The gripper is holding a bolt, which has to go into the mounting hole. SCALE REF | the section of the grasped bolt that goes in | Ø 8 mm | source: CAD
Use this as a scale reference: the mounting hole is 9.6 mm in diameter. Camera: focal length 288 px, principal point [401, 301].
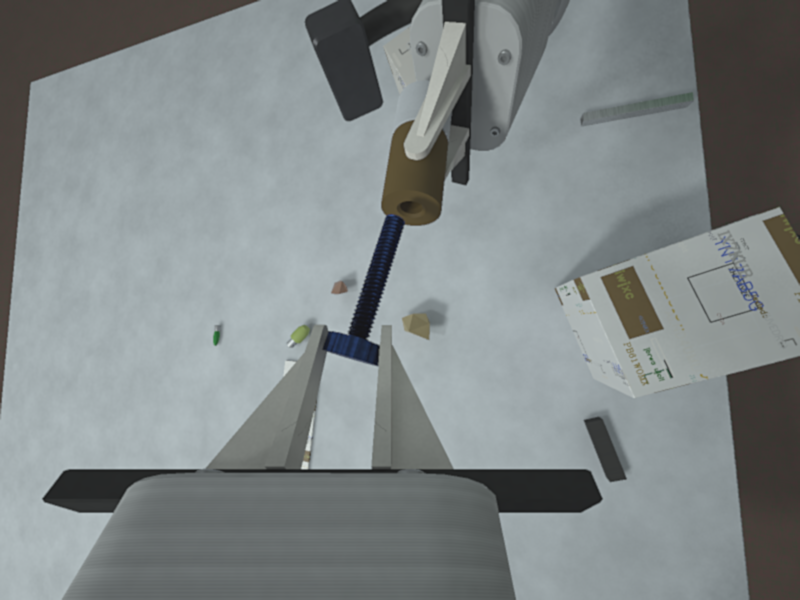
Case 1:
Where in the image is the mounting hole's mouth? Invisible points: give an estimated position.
[411, 209]

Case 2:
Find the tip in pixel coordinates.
[395, 220]

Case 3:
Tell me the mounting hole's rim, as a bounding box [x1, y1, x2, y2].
[399, 202, 422, 216]

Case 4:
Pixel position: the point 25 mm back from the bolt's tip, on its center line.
[375, 281]

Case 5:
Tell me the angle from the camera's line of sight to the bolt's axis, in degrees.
60

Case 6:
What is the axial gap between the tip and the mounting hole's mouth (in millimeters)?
12

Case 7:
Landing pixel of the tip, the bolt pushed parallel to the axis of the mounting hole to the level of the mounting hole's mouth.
[399, 193]

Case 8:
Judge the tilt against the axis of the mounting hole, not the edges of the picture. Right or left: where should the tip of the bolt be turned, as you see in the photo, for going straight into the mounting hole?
left

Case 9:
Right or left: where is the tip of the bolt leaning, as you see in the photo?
right

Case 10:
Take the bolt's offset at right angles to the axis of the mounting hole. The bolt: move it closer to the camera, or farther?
Farther

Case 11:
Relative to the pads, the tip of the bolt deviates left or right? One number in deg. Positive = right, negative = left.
16
